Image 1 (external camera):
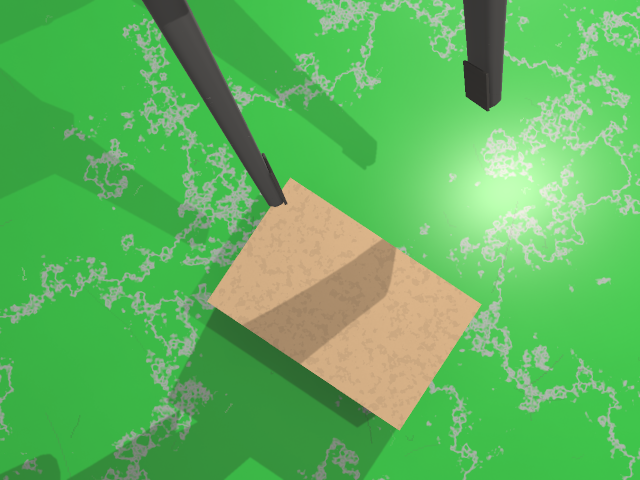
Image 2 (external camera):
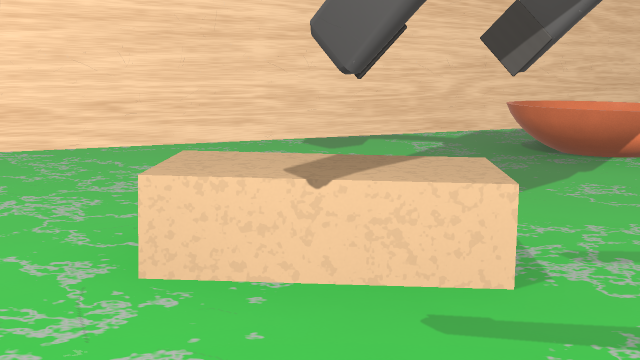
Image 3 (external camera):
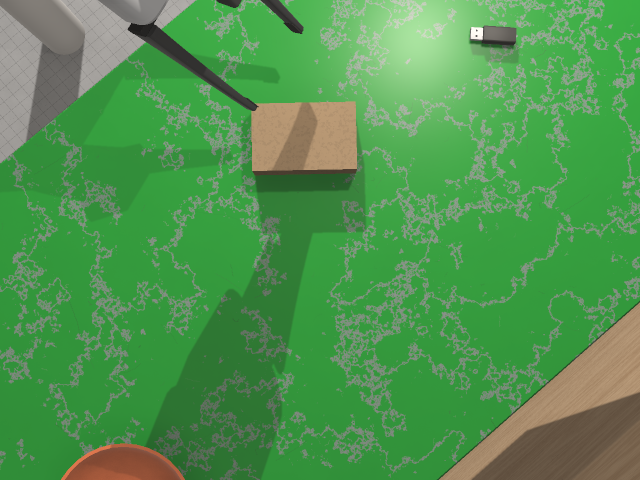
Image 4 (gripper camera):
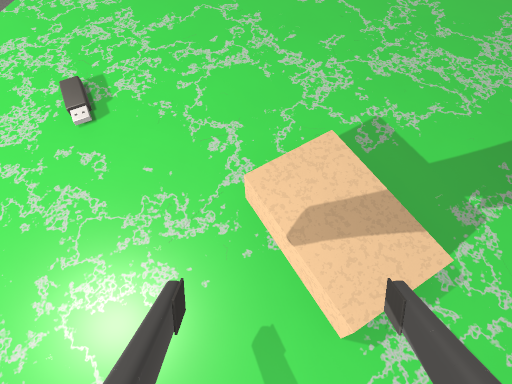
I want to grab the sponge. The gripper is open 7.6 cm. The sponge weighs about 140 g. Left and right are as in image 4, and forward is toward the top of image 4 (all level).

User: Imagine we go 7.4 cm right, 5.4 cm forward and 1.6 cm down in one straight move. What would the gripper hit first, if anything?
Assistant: Nothing
